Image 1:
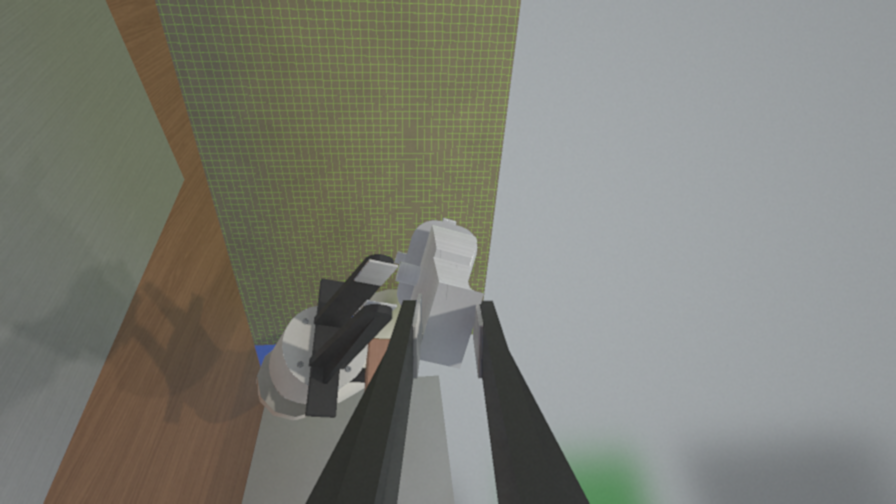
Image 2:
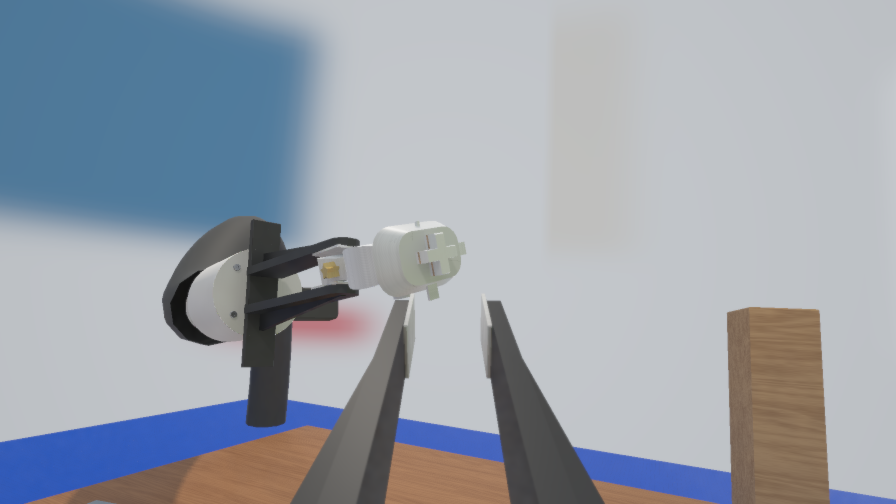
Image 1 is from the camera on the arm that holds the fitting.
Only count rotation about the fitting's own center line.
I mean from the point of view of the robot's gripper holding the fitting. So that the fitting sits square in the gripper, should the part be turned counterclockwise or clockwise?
Counterclockwise

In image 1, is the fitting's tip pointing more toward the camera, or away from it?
Away

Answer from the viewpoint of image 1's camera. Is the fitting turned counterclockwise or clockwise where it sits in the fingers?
Clockwise
